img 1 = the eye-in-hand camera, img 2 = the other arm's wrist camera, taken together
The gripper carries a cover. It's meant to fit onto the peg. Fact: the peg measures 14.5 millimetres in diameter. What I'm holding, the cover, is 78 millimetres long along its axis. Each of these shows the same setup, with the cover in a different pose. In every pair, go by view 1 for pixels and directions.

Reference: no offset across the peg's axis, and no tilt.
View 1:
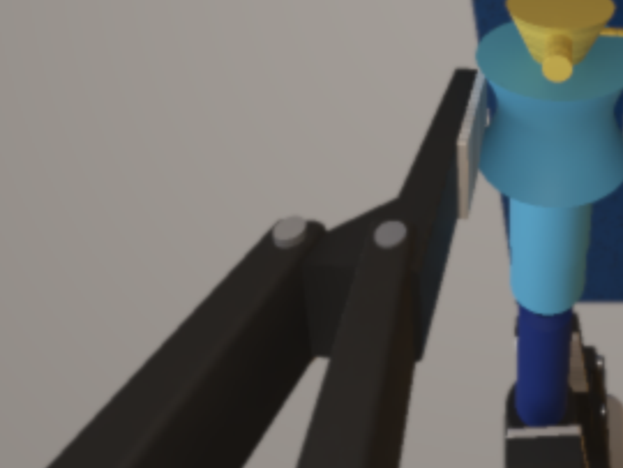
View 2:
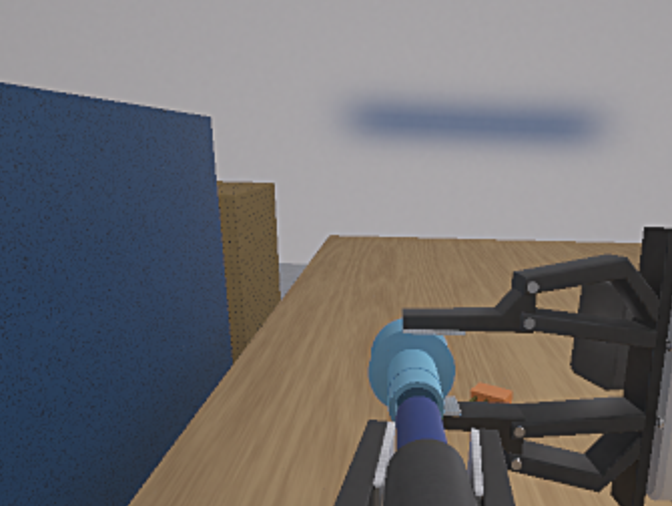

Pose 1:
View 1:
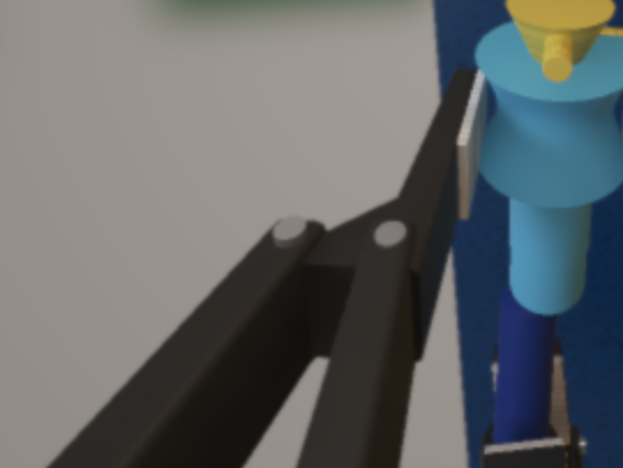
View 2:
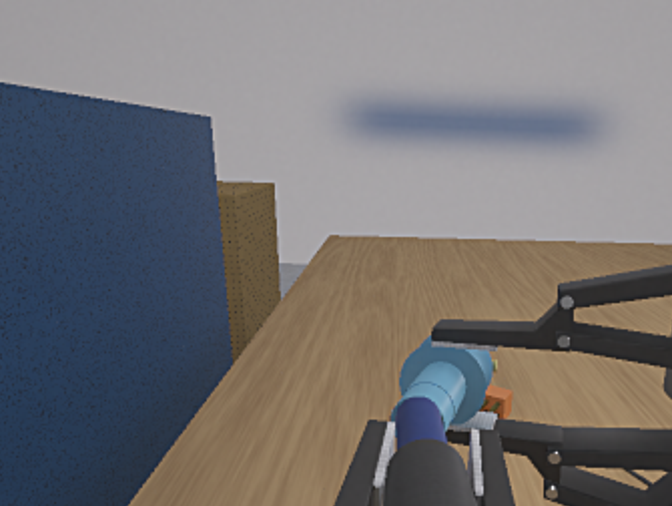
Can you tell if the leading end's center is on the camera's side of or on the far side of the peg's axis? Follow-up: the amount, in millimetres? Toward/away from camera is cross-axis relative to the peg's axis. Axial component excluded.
0.1 mm to the camera's side
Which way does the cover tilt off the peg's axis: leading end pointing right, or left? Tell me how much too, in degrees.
1 deg right
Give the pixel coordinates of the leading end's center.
[547, 280]
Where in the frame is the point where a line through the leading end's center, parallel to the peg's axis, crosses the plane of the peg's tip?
[546, 291]

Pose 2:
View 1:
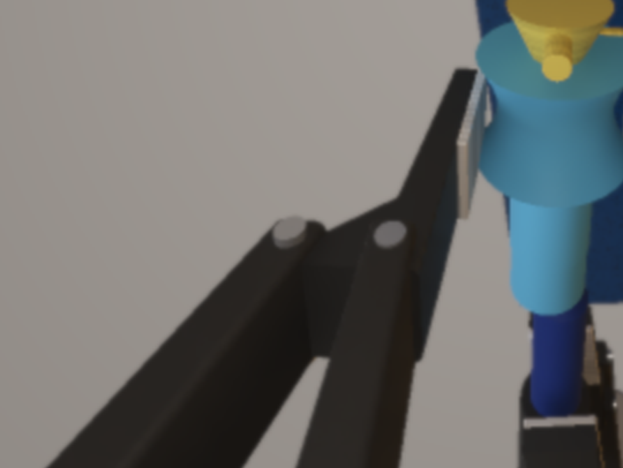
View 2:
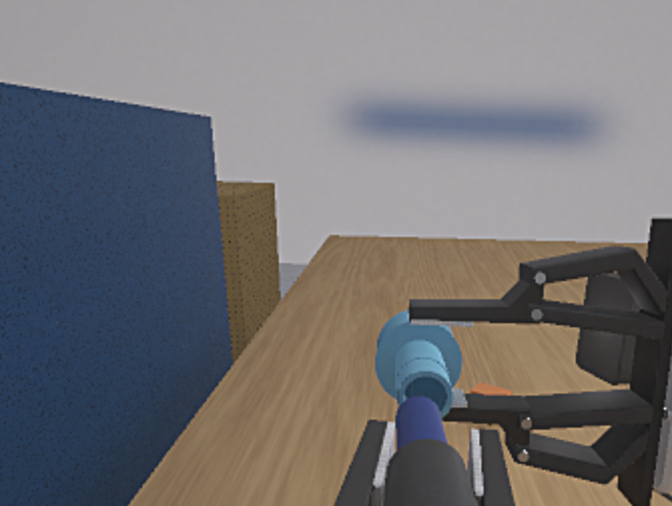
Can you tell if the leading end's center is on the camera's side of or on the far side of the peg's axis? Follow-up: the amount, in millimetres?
2.7 mm to the camera's side
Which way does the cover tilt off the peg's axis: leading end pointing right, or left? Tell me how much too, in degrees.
0 deg
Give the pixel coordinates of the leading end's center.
[547, 281]
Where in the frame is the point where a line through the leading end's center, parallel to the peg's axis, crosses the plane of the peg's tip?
[546, 299]

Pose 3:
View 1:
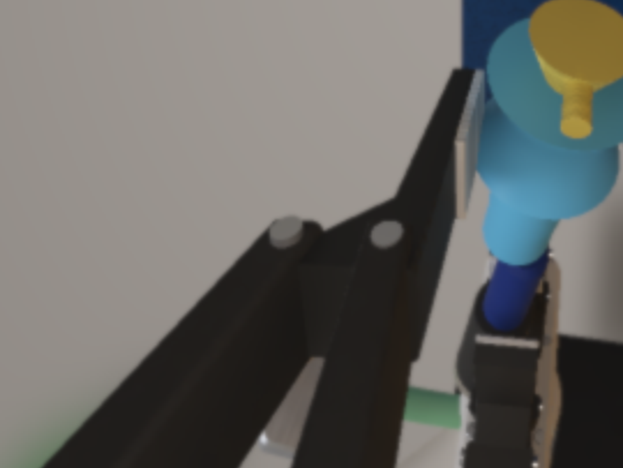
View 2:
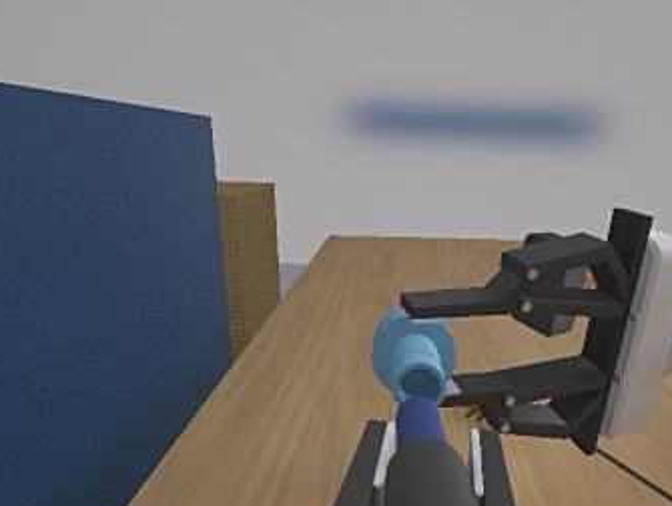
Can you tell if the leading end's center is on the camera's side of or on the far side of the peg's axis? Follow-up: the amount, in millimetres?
2.1 mm to the camera's side
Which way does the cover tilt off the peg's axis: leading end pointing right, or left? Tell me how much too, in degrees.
0 deg
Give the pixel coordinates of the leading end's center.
[516, 229]
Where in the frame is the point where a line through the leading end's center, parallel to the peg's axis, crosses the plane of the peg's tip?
[509, 250]

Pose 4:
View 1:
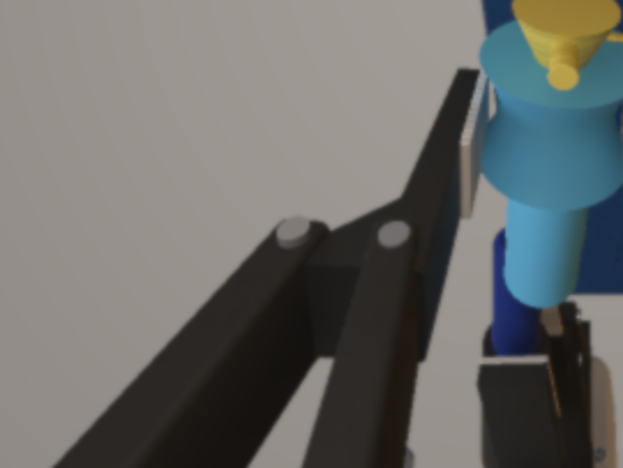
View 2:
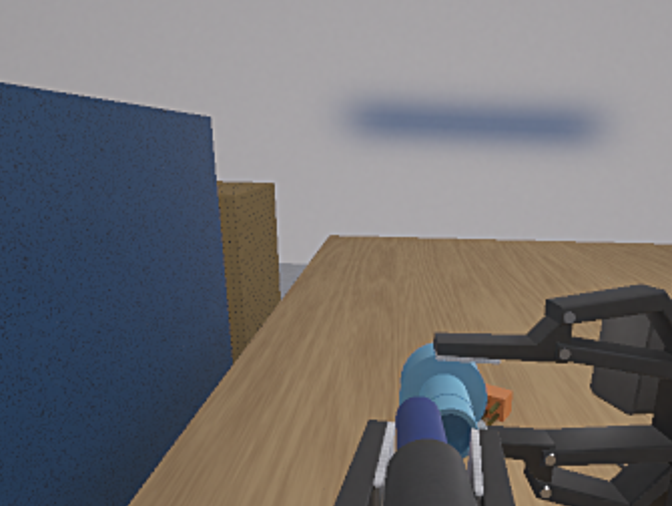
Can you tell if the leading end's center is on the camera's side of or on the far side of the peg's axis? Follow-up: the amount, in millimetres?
11.8 mm to the camera's side
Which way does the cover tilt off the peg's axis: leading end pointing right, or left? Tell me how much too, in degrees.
2 deg left
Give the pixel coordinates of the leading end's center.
[541, 273]
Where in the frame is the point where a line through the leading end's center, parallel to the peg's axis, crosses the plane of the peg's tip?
[541, 275]

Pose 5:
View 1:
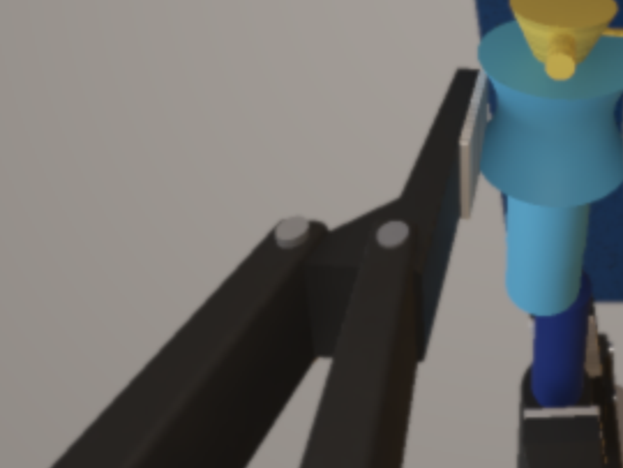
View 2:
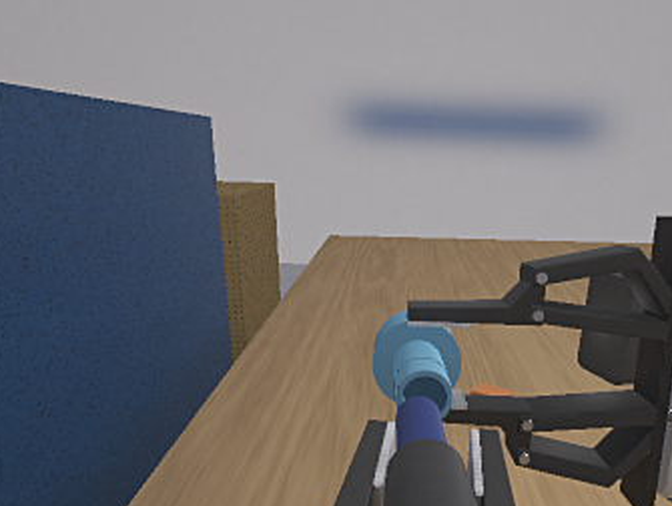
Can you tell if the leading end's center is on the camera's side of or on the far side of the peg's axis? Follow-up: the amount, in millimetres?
2.1 mm to the camera's side
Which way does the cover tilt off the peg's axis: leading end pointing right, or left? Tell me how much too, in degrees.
1 deg left
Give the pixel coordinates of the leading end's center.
[542, 282]
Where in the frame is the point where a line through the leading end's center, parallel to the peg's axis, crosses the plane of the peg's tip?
[542, 284]
